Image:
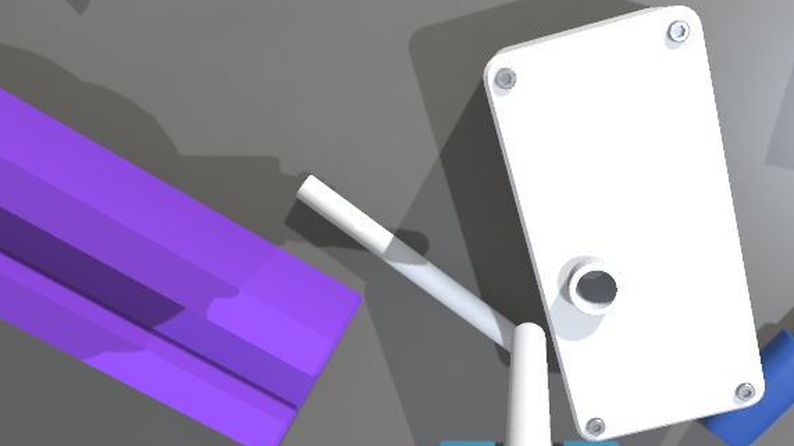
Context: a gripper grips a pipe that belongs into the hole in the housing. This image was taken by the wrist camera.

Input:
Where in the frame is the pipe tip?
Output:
(528, 338)

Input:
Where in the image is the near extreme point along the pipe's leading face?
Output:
(526, 322)

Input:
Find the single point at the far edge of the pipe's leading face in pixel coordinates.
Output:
(530, 354)

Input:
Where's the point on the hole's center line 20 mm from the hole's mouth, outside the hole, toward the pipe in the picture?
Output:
(603, 316)

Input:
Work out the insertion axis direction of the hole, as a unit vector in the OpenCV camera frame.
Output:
[0.00, -0.36, 0.93]

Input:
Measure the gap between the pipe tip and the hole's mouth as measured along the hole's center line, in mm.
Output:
15.1 mm

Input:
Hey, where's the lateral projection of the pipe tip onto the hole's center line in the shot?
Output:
(601, 309)

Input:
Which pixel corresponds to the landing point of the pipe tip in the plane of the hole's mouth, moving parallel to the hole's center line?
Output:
(528, 317)

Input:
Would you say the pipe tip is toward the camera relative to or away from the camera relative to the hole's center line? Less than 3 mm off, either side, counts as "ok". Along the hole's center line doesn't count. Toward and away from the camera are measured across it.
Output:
away
